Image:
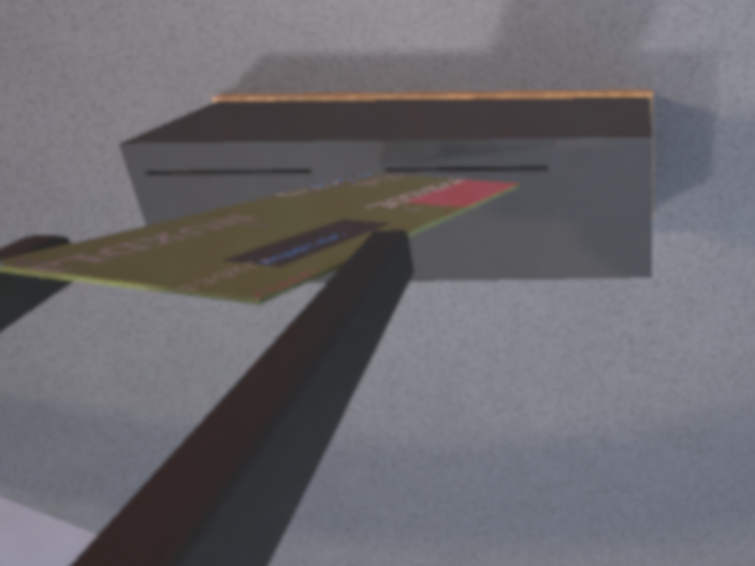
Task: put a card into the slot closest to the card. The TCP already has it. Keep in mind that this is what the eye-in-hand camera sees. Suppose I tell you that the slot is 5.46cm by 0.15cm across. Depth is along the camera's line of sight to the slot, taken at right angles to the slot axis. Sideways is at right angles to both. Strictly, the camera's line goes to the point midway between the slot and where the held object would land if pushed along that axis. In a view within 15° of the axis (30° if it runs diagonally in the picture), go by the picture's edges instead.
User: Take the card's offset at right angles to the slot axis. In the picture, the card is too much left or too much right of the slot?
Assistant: Too much left
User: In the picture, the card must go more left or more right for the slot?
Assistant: More right
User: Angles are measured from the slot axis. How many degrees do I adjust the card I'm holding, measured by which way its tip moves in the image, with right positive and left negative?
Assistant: -21°
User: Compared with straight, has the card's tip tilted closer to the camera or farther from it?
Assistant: Farther from the camera.
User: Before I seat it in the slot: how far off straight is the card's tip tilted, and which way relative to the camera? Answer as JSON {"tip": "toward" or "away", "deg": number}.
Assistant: {"tip": "away", "deg": 8}
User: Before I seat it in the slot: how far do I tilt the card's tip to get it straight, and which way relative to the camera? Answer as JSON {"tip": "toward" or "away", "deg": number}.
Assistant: {"tip": "toward", "deg": 8}
